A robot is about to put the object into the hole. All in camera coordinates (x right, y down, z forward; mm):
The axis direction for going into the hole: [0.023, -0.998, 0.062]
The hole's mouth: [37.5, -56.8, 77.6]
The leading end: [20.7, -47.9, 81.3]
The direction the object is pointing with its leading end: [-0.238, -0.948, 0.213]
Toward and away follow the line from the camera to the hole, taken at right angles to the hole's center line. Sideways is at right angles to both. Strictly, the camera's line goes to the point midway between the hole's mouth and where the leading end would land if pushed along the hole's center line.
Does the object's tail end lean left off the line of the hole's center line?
no
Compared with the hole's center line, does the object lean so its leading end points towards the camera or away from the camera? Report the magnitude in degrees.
3° away
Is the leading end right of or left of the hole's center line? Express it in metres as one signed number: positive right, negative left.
-0.017
